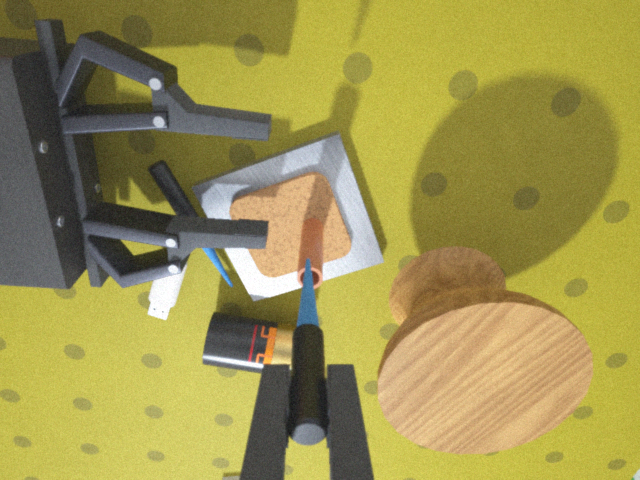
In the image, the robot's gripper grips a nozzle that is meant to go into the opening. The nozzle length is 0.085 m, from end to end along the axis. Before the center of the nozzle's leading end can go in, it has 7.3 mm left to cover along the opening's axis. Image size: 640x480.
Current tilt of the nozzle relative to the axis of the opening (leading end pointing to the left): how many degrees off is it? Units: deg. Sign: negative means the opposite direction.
2.2

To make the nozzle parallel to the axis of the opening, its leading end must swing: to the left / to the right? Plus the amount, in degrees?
2.2 degrees right

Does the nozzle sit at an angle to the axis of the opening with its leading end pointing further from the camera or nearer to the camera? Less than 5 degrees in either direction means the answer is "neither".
neither

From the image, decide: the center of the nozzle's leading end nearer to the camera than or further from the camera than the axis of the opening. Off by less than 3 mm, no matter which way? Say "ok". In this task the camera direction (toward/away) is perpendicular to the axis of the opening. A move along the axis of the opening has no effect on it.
Nearer
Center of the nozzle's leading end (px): (308, 259)
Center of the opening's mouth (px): (309, 278)
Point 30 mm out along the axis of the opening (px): (307, 321)
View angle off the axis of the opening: 34.0 degrees
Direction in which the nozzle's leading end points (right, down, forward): [-0.02, -0.49, 0.87]
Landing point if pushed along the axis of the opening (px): (308, 251)
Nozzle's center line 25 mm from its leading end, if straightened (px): (305, 294)
